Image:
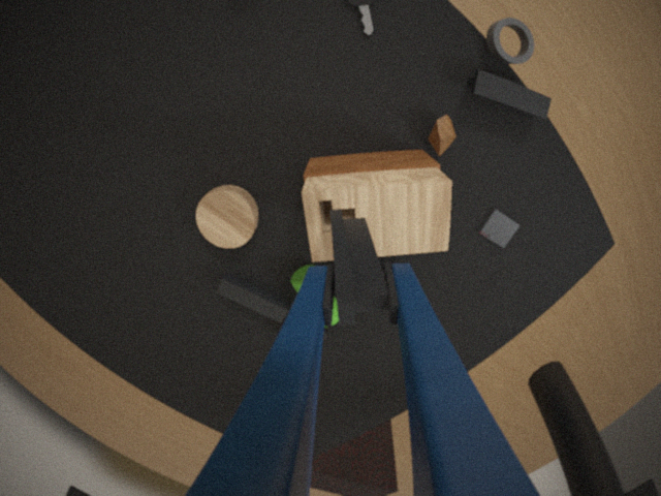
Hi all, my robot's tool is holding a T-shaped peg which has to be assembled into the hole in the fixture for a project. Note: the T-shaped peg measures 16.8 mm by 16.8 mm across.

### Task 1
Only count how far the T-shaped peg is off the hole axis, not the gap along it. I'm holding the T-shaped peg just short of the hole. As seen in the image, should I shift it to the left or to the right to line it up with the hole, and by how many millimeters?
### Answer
To the left, 5.0 mm
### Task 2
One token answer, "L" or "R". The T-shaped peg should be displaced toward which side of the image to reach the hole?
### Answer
L
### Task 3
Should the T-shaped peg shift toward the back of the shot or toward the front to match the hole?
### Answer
Toward the front
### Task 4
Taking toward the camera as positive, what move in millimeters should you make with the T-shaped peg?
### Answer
0.9 mm
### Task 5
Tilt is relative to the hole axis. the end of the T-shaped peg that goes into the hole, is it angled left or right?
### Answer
left
